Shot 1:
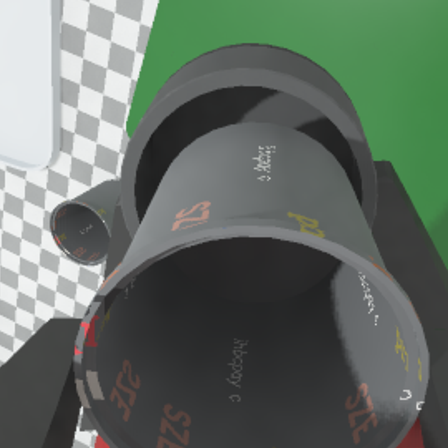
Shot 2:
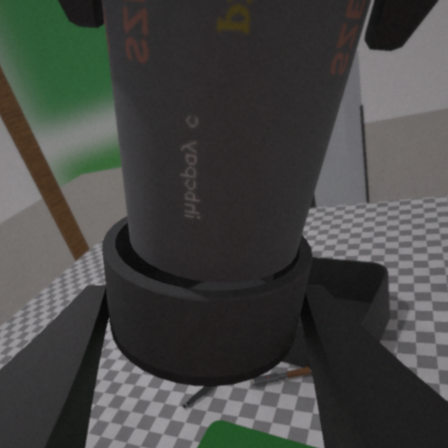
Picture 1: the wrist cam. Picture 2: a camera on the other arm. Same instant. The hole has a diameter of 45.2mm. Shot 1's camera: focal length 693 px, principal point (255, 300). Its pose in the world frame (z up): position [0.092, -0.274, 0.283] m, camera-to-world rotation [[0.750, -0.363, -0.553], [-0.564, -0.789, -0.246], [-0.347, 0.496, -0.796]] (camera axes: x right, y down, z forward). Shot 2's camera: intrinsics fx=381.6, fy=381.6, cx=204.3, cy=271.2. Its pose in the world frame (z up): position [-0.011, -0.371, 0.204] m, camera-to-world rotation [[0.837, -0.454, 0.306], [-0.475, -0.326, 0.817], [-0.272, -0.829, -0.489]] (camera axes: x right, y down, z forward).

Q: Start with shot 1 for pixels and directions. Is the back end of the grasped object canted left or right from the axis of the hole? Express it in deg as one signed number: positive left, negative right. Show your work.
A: Leading end at (255, 220)
50 mm back along its center line: (251, 382)
If it were straight, that would be at (244, 372)
The difference has a component of 7.5 px right
At about 7.38 px/mm, that's 7.5 / 7.38 = 1.0 mm
Its back end leans asin(1.0 / 50) = 1° that way, so its leading end points left
=> -1

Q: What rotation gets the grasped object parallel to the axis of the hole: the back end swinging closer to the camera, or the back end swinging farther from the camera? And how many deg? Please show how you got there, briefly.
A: If it were straight, the grasped object would be seen about 24° from end-on
It's seen about 26° from end-on
Its back end leans 26 - 24 = 2° farther from the camera, so its leading end points closer to the camera
=> closer, 2°

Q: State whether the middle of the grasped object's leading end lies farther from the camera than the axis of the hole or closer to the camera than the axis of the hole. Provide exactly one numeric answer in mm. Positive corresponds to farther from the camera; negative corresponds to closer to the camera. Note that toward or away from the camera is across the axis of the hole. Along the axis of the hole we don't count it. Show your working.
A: Shot 1: leading end at (255, 220), hole at (247, 201)
Shot 2: leading end at (214, 234), hole at (208, 239)
Let g be the gap along the axis, d the offset away from shot 1's camera, and s the offset to the right in shot 1
s ≈ 1.9 mm
In shot 1 it looks 3.5 mm out along the axis: 0.38 g + 0.92 d - 0.02 s = 3.5
In shot 2 it looks 1.1 mm out along the axis: 0.89 g - 0.44 d - 0.08 s = 1.1
Solving: g = 2.7 mm, d = 2.7 mm
=> +2.7

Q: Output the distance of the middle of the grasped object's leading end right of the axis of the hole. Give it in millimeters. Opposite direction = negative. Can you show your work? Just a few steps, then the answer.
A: Leading end at (255, 220), hole at (247, 201)
Gap along the axis ≈ 2.8 mm
Pushed straight in, it lands at (256, 214)
Its miss has a component of 9.3 px right
Scale that way ≈ 5.02 px/mm
Offset = 9.3 / 5.02 = 1.9 mm
=> +1.9
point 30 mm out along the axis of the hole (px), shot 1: (240, 273)
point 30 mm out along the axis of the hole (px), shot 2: (215, 109)
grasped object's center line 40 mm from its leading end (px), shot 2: (230, 38)
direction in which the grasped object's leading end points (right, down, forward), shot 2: [-0.06, 0.83, 0.55]
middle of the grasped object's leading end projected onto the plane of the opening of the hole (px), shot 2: (213, 244)
